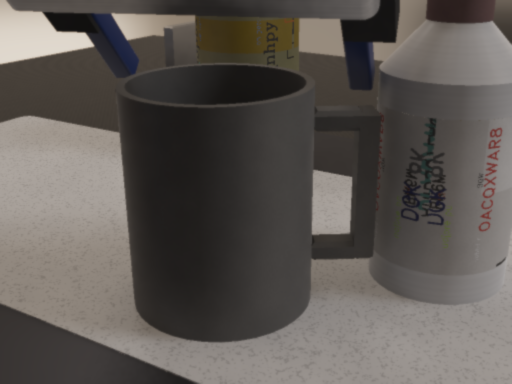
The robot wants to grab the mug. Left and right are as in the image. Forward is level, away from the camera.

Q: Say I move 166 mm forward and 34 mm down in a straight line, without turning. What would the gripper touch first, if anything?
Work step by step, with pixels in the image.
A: Path of the gripper's tip: [239, 75] to [246, 74]
Height above the table: 94 mm to 60 mm
Nothing is in the way.
Answer: Nothing
